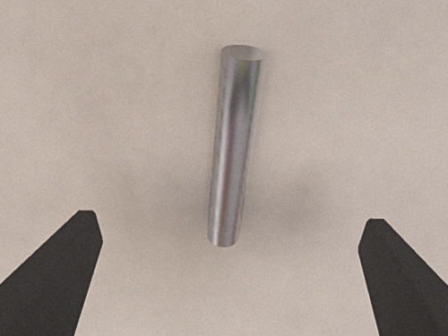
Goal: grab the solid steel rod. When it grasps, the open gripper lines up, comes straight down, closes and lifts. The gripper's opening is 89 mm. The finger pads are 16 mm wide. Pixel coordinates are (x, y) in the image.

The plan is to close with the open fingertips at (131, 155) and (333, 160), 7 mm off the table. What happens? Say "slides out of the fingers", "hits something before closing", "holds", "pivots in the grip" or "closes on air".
holds
